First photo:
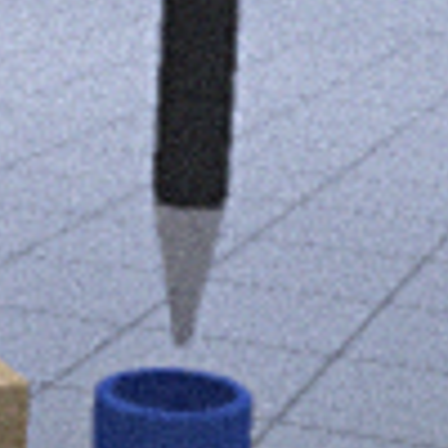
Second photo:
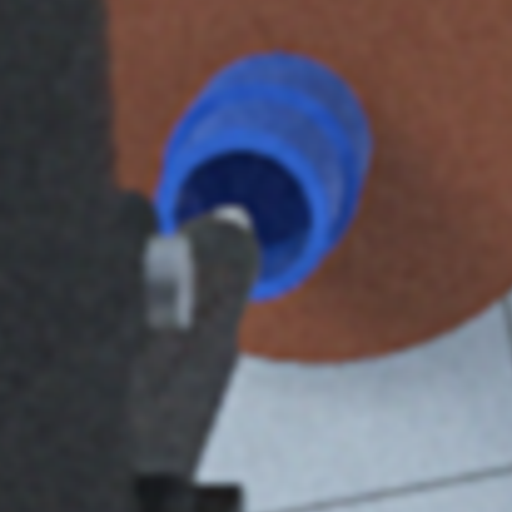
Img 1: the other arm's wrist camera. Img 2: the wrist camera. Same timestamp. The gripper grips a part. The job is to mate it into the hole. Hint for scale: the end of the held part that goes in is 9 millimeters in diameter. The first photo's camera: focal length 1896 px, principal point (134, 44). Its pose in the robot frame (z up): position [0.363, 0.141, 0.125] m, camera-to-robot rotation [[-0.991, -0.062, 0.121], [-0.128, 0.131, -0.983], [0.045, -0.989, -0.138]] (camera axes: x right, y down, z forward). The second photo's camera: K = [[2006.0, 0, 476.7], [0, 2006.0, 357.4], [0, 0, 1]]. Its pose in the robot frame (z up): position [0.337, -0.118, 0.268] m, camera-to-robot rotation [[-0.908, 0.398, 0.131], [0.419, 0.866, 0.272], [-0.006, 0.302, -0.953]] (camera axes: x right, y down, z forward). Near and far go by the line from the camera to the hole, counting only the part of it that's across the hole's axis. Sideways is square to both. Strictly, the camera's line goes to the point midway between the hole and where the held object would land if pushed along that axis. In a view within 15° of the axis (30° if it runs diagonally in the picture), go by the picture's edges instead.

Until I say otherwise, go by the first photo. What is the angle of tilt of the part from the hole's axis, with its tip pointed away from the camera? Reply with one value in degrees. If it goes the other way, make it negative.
0
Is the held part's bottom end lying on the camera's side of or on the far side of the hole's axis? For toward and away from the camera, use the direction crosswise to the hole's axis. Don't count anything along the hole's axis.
Far side
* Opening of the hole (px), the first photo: (173, 391)
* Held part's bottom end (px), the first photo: (181, 345)
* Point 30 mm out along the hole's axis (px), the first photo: (185, 149)
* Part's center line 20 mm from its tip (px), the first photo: (190, 185)
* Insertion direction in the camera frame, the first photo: [-0.05, 0.99, 0.14]
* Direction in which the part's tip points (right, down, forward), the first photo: [-0.05, 0.99, 0.14]
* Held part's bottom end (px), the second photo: (235, 216)
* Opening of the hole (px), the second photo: (242, 217)
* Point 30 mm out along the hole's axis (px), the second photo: (206, 291)
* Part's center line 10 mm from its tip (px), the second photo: (224, 239)
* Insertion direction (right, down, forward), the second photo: [0.01, -0.30, 0.95]
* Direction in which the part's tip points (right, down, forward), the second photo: [0.00, -0.30, 0.95]
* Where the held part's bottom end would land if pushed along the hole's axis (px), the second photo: (241, 204)
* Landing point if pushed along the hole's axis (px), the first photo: (179, 388)
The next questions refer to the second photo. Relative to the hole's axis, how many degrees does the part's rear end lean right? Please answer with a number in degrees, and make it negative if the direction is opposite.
0
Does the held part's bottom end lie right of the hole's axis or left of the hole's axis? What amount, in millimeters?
1 mm left
